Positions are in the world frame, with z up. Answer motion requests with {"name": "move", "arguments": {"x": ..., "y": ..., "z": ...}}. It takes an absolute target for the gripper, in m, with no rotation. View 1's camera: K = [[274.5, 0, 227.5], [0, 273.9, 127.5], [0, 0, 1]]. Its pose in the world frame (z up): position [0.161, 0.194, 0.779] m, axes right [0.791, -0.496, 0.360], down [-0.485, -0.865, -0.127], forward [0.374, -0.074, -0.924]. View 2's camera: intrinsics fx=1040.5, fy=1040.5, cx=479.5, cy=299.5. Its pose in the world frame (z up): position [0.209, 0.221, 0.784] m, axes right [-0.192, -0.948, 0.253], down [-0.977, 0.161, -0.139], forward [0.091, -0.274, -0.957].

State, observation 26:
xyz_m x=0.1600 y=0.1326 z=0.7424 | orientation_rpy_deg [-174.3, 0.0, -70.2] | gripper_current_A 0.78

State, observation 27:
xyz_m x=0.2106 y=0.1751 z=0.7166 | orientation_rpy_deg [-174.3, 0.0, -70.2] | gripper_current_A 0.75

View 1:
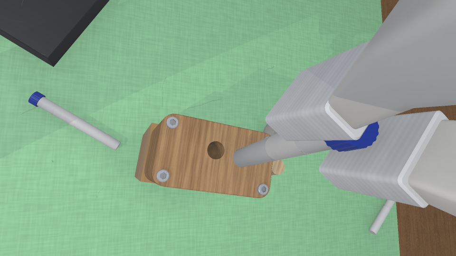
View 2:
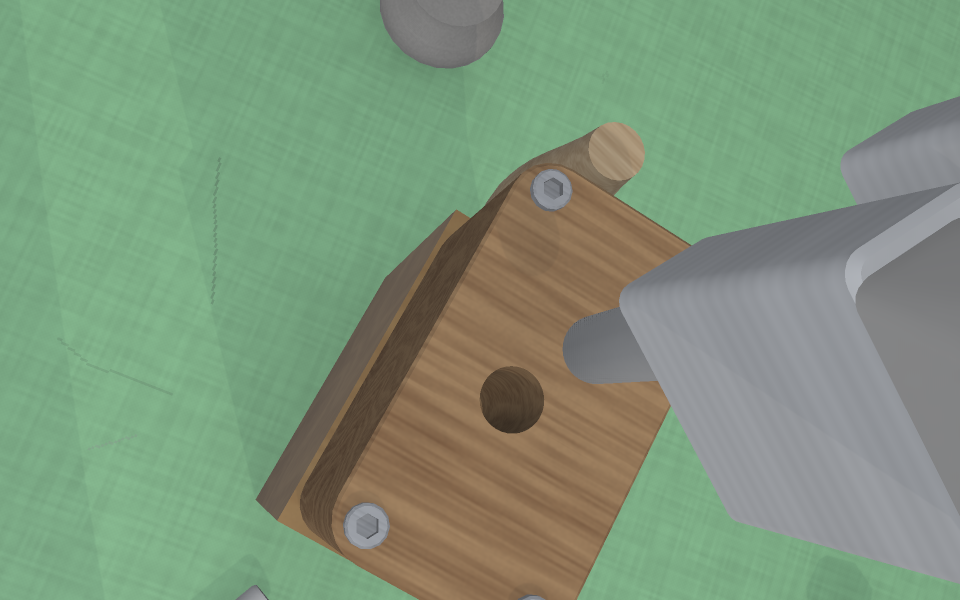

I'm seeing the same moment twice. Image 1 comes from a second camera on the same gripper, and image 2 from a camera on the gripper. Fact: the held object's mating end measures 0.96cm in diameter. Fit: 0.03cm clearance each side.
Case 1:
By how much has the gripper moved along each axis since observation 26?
x=0.0506 y=0.0425 z=-0.0258

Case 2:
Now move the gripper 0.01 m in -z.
{"name": "move", "arguments": {"x": 0.2106, "y": 0.1751, "z": 0.7066}}
